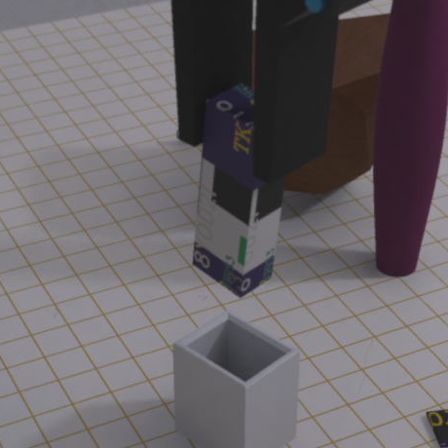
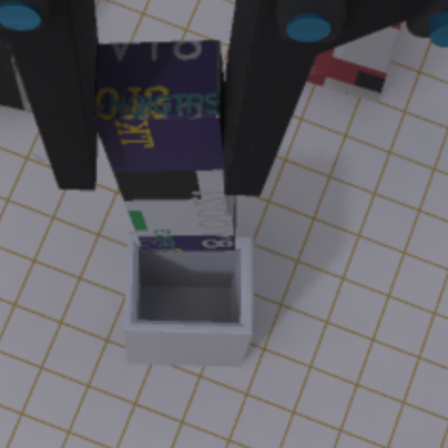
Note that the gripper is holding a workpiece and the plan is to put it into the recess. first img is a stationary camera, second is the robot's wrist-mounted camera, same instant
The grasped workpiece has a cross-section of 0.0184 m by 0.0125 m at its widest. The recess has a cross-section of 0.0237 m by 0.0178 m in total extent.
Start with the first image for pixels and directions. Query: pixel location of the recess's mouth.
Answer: (236, 346)
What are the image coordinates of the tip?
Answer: (231, 272)
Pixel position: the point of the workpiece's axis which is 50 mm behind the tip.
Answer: (248, 123)
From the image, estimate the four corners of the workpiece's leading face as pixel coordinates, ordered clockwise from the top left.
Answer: (192, 265), (223, 246), (271, 279), (240, 299)
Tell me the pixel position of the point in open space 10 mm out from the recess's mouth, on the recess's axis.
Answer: (236, 319)
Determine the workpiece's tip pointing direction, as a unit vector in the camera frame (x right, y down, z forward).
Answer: [-0.11, 0.74, 0.66]
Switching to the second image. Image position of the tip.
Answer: (190, 222)
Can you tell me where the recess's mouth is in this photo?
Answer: (189, 282)
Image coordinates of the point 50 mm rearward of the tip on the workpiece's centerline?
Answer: (160, 96)
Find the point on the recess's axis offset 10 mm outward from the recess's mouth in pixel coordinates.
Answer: (191, 268)
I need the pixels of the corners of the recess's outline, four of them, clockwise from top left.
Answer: (138, 243), (241, 247), (241, 321), (136, 318)
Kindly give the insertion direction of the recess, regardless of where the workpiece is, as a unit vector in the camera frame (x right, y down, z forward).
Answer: [-0.05, 0.20, 0.98]
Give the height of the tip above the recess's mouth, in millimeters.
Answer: 29 mm
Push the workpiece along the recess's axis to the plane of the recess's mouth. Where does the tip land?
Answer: (184, 268)
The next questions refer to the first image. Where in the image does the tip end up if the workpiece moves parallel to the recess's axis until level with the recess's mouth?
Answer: (231, 353)
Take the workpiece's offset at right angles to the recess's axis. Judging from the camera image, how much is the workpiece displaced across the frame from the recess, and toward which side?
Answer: 1 mm toward the left
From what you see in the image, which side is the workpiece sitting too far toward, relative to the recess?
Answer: The left
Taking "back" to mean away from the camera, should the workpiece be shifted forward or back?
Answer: back
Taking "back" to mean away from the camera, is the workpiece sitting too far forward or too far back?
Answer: too far forward
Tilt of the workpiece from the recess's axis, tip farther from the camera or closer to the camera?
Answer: Farther
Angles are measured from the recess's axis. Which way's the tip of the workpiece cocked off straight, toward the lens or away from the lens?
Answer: Away
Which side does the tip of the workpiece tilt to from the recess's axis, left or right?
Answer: Left
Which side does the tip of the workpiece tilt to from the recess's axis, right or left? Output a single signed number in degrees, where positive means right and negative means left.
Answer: -5
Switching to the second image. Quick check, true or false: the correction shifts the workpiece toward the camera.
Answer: True
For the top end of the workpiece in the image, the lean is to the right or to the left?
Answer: left
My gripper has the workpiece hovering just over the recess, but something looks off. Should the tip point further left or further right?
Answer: Further left.
